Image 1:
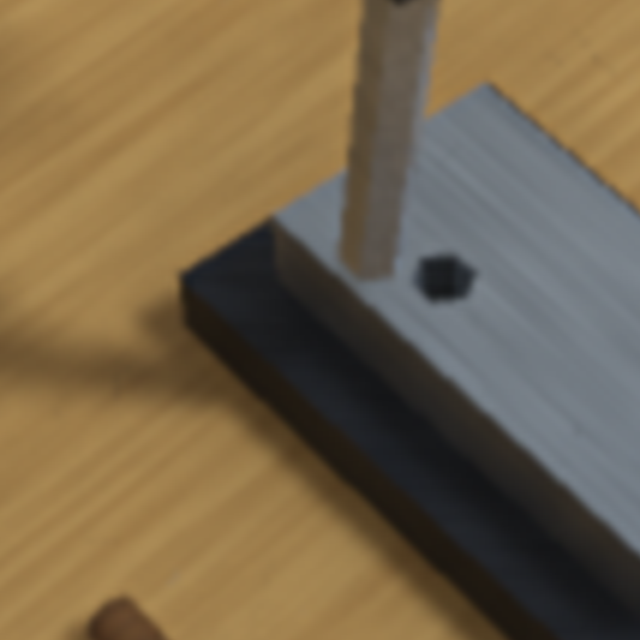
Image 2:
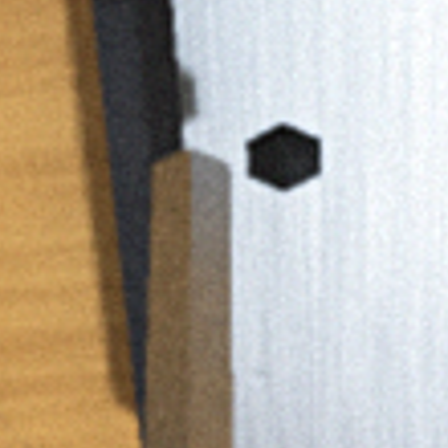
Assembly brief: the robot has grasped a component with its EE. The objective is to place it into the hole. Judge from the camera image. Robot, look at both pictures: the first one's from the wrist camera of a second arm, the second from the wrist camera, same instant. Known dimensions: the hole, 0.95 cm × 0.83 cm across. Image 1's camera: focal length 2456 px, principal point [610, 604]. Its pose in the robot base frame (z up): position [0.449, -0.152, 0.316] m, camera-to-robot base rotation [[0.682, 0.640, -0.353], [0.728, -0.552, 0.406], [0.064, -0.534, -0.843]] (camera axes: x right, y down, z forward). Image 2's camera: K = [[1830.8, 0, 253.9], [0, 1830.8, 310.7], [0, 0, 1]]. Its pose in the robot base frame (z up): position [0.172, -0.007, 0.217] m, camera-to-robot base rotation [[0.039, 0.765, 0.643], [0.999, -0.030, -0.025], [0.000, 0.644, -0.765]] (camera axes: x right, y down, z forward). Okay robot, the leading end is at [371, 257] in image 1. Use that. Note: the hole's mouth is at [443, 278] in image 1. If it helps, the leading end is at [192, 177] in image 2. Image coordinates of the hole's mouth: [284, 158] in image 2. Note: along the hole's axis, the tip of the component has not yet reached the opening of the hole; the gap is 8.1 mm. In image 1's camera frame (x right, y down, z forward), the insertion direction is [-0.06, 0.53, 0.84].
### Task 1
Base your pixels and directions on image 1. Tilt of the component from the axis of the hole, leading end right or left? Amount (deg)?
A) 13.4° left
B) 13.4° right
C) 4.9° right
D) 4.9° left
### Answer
D
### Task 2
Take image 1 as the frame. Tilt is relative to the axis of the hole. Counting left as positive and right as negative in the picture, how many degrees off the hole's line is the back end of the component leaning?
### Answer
-4.9°
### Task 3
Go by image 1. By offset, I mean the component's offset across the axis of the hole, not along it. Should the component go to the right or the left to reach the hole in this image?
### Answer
The right
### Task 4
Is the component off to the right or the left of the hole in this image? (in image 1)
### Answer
The left
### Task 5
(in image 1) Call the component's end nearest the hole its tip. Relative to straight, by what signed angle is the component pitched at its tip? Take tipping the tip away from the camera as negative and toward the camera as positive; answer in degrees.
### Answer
-4.8°
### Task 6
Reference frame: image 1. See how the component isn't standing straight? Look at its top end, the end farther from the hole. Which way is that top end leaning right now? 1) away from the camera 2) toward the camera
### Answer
2
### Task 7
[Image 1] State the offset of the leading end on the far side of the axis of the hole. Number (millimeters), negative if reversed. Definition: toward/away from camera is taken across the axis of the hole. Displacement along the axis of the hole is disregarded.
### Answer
-3.3
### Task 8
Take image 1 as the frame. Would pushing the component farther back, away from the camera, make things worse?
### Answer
No
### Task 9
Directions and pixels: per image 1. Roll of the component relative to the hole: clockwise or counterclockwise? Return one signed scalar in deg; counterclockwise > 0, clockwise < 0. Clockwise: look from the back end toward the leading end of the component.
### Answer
-2.2
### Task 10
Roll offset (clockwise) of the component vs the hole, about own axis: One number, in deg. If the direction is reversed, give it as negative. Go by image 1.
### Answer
+2.2
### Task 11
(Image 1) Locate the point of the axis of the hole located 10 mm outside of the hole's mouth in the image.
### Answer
[444, 229]
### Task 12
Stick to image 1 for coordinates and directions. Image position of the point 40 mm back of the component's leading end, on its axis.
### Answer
[394, 60]
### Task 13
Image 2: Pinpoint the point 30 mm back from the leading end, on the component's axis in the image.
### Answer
[190, 398]
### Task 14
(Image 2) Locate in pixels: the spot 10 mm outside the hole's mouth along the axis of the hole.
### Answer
[285, 213]
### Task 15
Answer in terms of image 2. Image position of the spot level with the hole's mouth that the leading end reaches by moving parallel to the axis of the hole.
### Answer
[194, 132]
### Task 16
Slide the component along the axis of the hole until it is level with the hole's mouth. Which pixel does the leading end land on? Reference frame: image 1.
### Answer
[372, 296]
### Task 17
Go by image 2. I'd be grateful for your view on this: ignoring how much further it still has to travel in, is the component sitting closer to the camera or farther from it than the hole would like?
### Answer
closer
